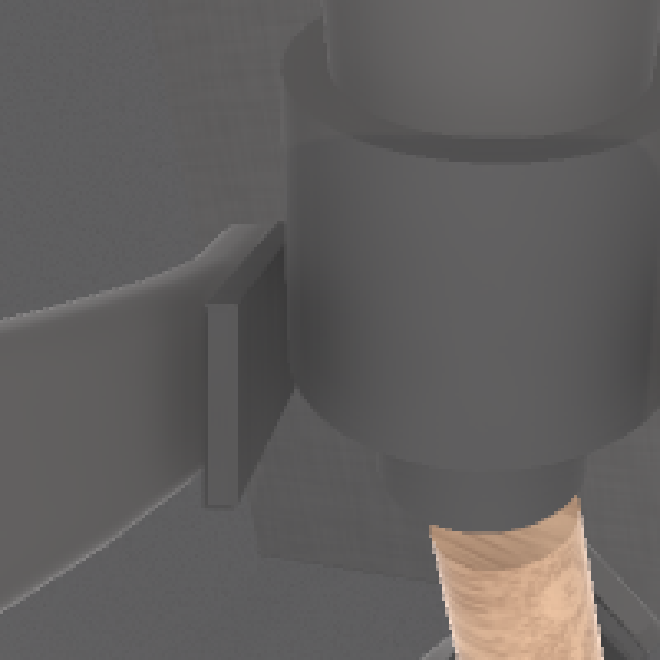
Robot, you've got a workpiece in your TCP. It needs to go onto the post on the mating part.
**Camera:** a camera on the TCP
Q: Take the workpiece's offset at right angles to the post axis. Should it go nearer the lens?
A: No

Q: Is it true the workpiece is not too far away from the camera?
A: Yes

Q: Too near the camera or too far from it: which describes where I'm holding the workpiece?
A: Too near the camera.

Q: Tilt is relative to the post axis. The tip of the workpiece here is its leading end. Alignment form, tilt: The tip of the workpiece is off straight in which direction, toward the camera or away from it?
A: The tip is off straight by 3° away from the camera.

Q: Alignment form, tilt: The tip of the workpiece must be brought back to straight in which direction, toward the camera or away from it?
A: The tip must be brought back 3° toward the camera.

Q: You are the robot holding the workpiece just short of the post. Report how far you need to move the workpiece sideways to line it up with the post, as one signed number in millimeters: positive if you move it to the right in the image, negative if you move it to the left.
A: +1 mm

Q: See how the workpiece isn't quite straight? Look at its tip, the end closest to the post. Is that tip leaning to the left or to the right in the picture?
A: Left
